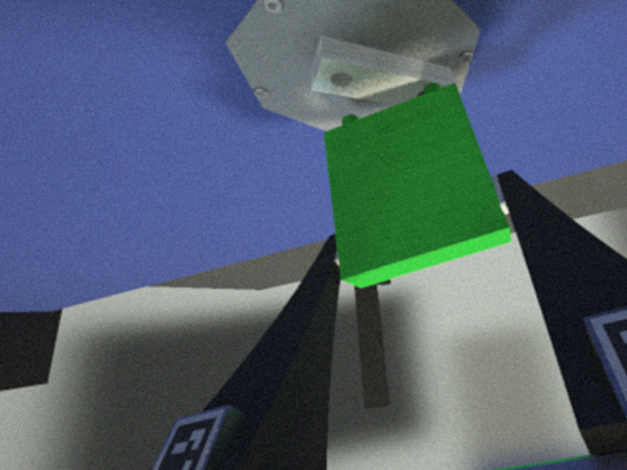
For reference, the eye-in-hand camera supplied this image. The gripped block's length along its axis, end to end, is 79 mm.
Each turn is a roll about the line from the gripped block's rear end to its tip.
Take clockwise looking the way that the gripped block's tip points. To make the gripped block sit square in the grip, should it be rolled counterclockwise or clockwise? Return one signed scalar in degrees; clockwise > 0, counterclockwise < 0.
-6

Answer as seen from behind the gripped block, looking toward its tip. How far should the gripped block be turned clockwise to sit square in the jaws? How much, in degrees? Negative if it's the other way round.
-6

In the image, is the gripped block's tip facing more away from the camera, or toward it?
away
